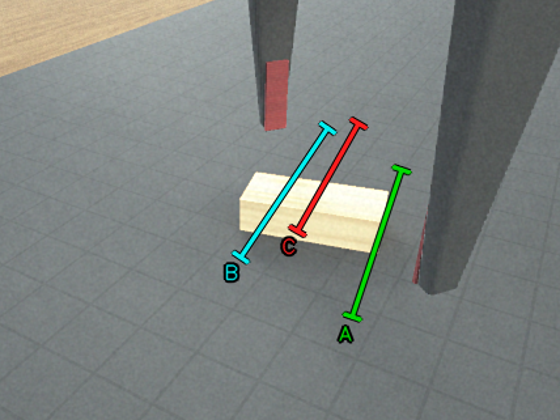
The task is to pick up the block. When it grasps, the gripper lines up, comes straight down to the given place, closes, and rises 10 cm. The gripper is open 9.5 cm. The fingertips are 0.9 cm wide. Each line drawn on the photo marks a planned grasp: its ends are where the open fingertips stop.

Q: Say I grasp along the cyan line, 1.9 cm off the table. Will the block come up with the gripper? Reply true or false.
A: false
